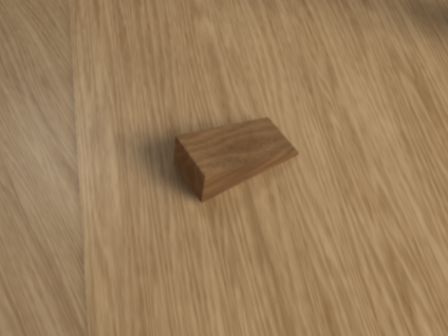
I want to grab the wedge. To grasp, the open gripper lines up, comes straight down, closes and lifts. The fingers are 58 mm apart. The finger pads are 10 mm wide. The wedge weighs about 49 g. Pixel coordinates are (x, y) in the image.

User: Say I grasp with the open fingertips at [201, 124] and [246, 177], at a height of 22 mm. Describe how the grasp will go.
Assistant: It's held firmly, and lifts cleanly.
